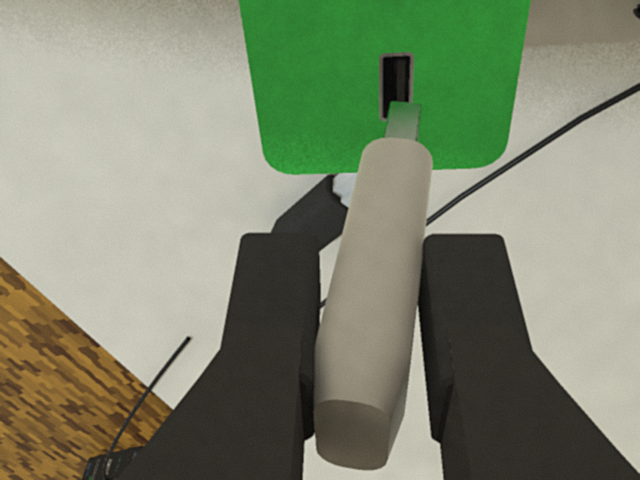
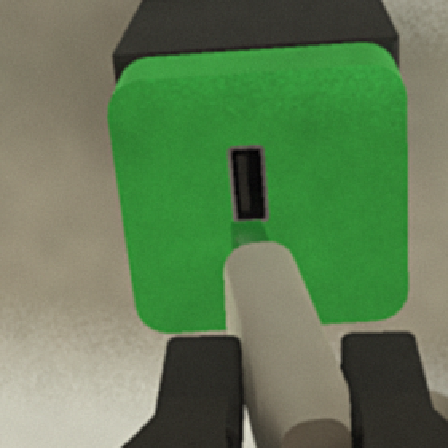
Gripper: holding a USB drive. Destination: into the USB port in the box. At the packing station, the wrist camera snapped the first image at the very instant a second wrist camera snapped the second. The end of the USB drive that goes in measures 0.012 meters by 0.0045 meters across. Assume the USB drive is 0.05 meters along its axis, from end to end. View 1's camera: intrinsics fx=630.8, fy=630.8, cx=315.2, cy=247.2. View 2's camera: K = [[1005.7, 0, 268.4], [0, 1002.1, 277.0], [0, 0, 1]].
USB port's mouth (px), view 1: (396, 88)
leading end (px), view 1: (403, 136)
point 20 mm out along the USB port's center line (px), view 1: (402, 153)
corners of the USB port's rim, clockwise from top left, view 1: (382, 56), (410, 55), (408, 117), (382, 118)
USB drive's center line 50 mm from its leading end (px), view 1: (352, 434)
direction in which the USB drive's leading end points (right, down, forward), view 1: [0.20, -0.69, 0.70]
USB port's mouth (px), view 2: (248, 184)
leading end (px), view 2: (247, 258)
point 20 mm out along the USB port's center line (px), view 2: (246, 236)
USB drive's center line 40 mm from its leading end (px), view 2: (297, 413)
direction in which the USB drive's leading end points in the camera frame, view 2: [-0.16, -0.44, 0.89]
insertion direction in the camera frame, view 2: [0.00, -0.45, 0.89]
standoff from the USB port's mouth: 20.3 mm
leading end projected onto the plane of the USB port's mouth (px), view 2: (249, 204)
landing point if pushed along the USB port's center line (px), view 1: (396, 70)
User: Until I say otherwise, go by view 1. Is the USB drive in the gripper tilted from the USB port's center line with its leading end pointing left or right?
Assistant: right
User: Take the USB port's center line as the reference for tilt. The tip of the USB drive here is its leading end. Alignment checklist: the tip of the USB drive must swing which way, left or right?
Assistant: left
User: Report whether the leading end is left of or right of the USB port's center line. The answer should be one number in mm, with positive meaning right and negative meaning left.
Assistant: 0.4
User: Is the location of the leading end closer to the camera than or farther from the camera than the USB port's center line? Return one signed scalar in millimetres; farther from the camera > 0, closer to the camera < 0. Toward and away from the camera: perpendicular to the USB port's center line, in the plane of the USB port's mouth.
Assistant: -3.3
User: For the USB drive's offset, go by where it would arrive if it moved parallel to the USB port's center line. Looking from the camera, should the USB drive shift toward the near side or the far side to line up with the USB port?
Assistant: Far side
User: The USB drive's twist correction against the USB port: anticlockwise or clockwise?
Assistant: The twist correction is anticlockwise.
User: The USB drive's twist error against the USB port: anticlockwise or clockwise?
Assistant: The twist error is clockwise.
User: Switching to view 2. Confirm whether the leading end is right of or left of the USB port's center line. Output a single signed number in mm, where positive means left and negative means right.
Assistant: -0.4
